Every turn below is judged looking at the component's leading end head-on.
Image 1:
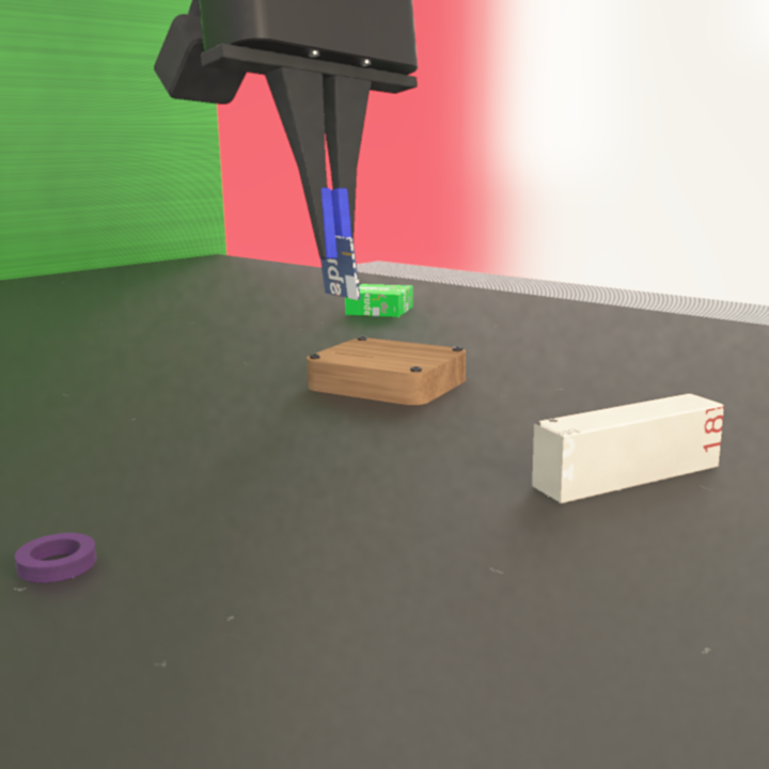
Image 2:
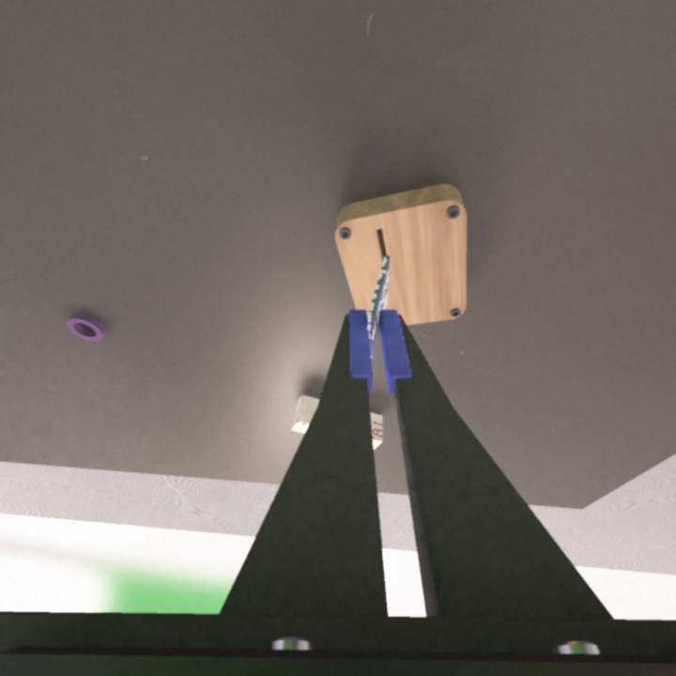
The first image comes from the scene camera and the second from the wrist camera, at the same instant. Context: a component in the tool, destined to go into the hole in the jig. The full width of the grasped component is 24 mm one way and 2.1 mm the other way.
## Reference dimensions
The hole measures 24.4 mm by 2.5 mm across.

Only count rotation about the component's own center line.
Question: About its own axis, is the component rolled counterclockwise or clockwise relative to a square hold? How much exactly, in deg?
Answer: Clockwise, 2.3°
